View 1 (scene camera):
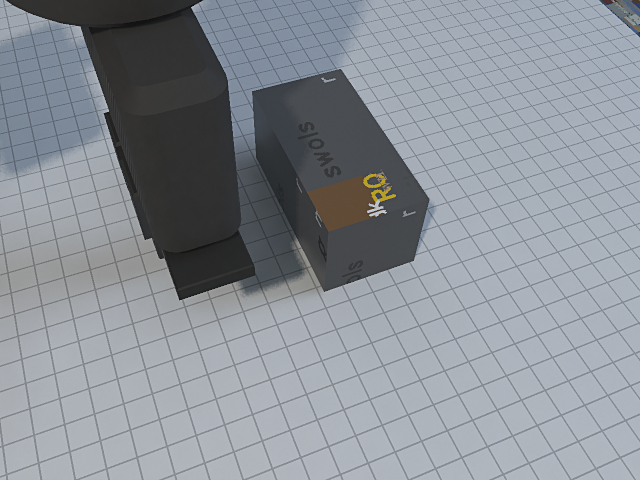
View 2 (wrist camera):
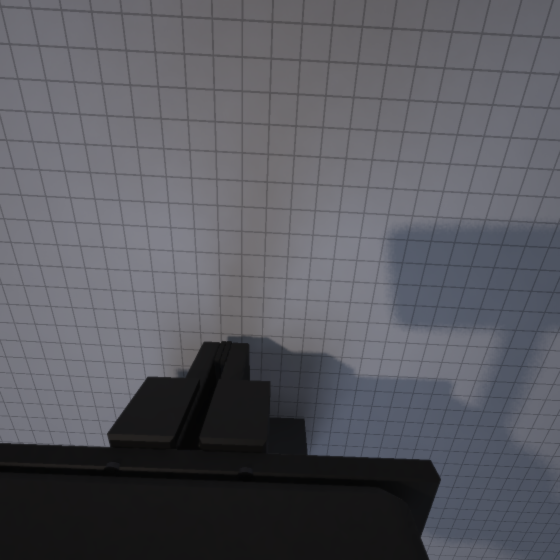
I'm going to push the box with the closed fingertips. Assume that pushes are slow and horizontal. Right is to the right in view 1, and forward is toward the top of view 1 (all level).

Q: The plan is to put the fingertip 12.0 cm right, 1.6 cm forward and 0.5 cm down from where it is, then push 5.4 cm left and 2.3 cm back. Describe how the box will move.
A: It slides, and turns clockwise by about 50° (seen from above).
